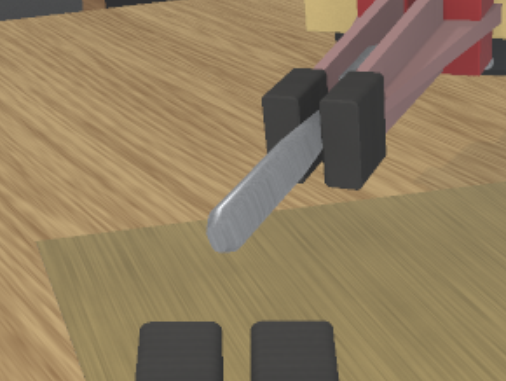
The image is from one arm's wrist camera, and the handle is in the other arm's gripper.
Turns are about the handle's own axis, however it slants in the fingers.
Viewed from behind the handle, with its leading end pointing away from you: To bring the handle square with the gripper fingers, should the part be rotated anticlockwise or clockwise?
Anticlockwise
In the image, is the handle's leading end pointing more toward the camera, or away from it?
Toward
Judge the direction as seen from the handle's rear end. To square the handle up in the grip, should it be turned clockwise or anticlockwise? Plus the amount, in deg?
Anticlockwise, 15°
